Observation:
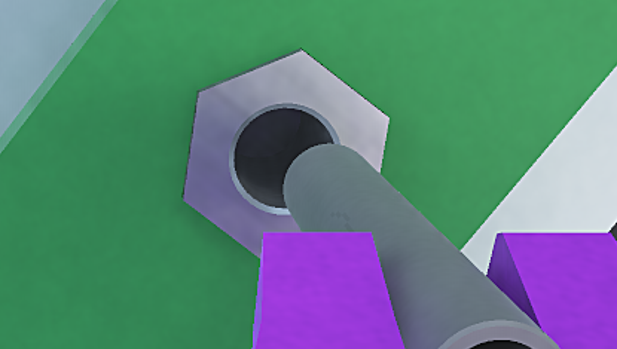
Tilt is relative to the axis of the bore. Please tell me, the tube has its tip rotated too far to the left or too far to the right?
Too far to the left.

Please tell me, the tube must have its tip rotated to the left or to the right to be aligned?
To the right.

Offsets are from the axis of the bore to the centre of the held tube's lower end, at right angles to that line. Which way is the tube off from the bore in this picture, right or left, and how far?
Right, 2.9 mm

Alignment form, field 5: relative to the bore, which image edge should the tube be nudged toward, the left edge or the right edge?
Left edge

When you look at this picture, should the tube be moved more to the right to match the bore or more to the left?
left

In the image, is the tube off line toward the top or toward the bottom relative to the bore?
Toward the bottom
